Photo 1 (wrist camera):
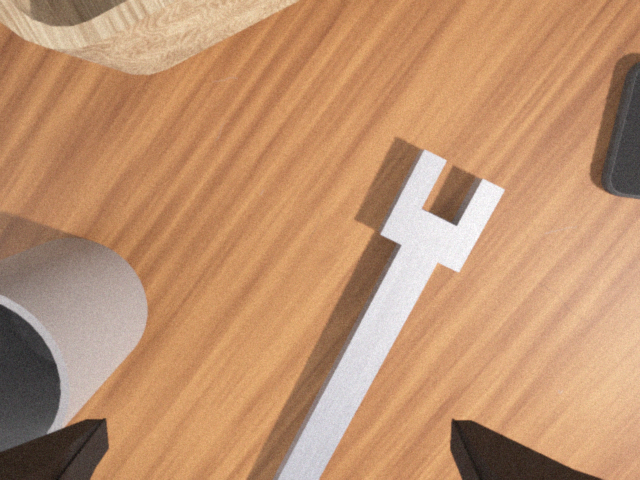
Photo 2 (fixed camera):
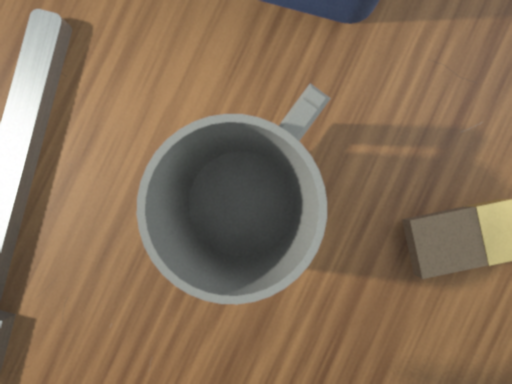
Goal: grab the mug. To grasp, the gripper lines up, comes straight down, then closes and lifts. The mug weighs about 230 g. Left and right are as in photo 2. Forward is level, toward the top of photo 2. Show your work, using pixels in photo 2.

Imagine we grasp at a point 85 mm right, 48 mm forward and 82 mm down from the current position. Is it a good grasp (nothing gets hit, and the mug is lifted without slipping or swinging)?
Open fingertips: (49, 249) and (232, 212)
Their height above the table: 97 mm
Way in: clear.
Between the pads: nothing. They close 3 mm short of it.
Answer: No
